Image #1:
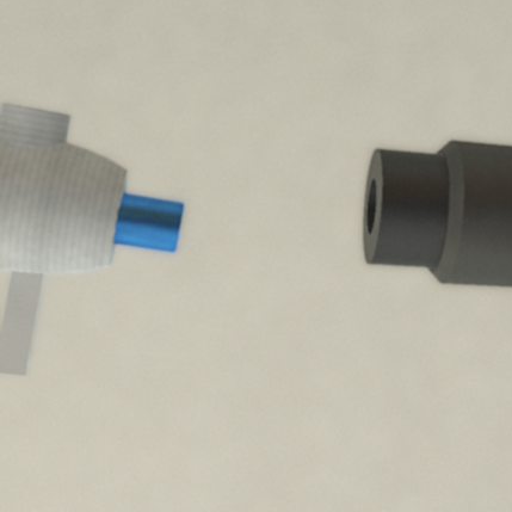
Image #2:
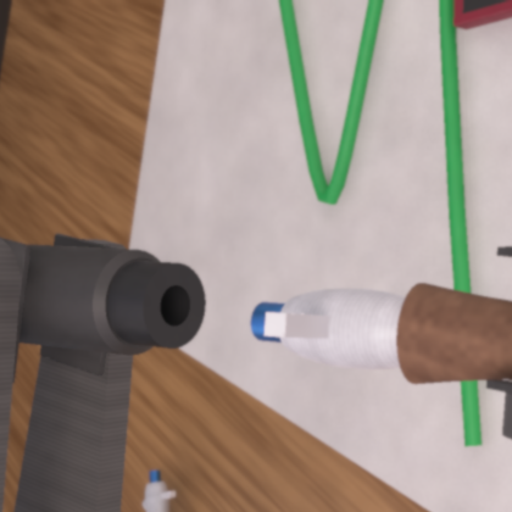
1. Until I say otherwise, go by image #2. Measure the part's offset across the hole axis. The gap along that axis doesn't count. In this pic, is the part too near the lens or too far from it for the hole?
Too near
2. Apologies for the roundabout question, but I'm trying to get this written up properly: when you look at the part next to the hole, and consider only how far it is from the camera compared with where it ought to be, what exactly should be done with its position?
Move it farther from the camera
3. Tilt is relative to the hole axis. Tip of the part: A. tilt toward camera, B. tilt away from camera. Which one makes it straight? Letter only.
B
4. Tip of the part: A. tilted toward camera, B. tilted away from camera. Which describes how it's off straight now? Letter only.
A
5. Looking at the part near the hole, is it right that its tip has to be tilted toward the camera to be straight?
No
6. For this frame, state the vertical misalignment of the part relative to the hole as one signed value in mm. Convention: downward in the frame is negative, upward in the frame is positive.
-1.0 mm
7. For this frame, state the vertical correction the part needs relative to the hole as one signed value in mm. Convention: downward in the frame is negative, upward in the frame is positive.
+1.0 mm
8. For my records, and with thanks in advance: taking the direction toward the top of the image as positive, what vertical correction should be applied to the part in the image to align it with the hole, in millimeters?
+1.0 mm
